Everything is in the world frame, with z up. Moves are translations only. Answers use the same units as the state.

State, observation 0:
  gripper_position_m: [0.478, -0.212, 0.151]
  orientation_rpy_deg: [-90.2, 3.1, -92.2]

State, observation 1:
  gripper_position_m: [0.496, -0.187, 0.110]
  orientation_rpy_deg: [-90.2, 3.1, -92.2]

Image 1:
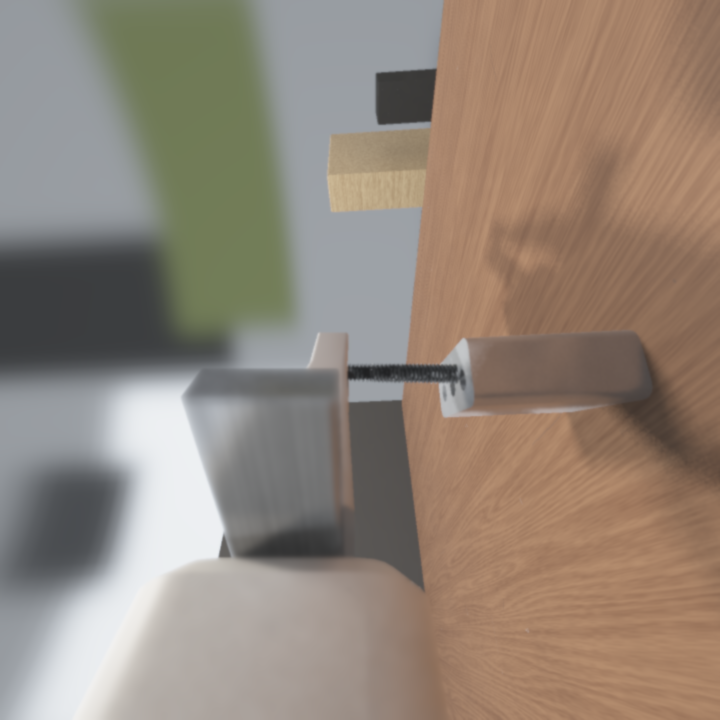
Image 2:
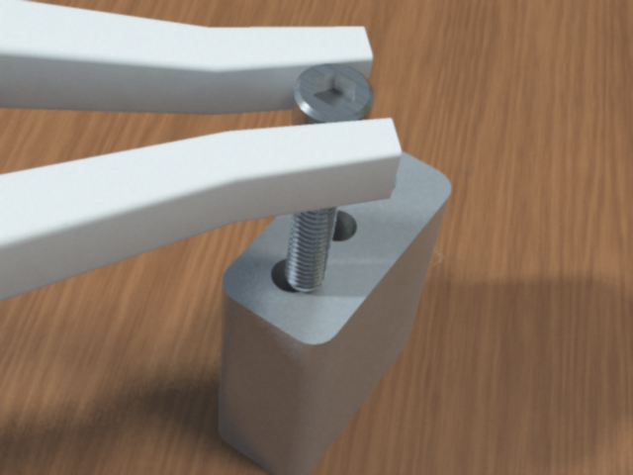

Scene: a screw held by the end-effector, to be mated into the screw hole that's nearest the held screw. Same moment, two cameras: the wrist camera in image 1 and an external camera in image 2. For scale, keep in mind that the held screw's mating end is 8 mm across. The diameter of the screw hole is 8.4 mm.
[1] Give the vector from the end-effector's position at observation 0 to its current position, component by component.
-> [0.018, 0.025, -0.041]
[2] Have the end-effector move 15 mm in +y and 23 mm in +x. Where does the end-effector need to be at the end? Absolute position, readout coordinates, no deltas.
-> [0.519, -0.172, 0.110]
